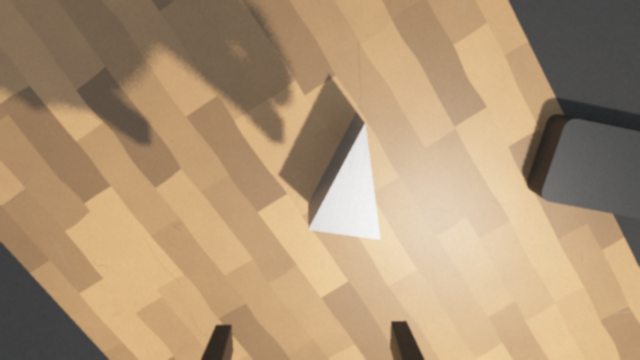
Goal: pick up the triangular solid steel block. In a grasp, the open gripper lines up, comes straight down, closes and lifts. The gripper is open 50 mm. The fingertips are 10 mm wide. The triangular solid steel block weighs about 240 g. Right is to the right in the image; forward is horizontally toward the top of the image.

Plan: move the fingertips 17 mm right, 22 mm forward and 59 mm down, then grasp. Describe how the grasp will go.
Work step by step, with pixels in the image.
Open fingertips: (292, 209) and (409, 207)
Their height above the table: 45 mm
Way in: clear.
Between the pads: nothing. They close 8 mm short of it.
Answer: The fingers miss it, and close on air.

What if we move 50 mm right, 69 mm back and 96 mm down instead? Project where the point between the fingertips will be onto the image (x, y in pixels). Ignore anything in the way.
(400, 338)

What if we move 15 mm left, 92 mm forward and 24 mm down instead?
(260, 33)

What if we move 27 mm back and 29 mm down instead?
(311, 350)

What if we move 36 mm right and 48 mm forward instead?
(435, 189)

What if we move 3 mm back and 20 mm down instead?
(311, 310)
